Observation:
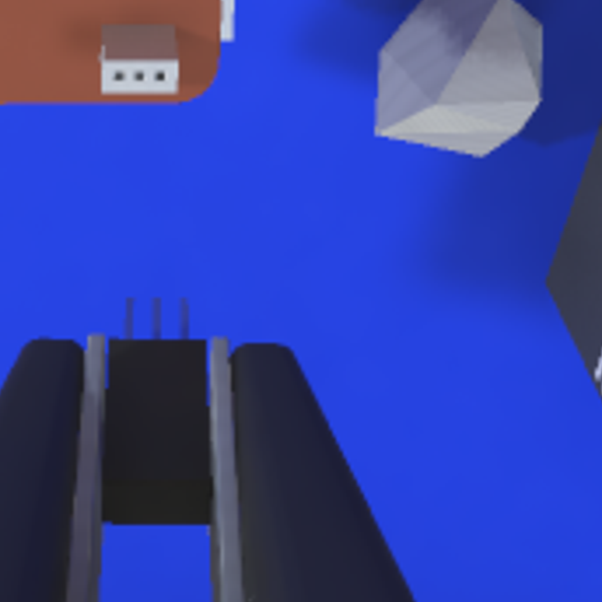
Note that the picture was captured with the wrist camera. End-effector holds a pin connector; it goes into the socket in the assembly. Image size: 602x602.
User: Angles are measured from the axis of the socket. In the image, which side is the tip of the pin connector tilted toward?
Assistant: Right
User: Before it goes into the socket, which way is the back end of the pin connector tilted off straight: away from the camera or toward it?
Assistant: The back end is tilted 4° toward the camera.
